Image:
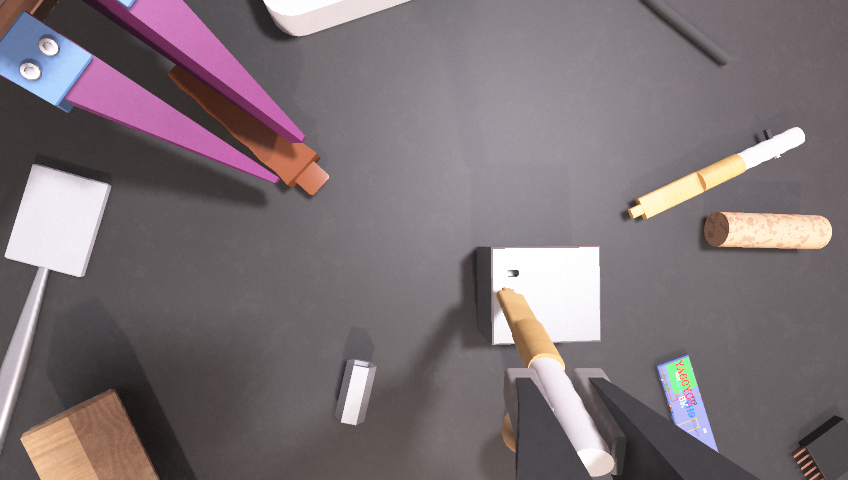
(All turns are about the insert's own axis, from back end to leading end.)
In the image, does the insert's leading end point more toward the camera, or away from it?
away
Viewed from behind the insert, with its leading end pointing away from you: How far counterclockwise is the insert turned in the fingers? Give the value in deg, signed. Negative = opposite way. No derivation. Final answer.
-12
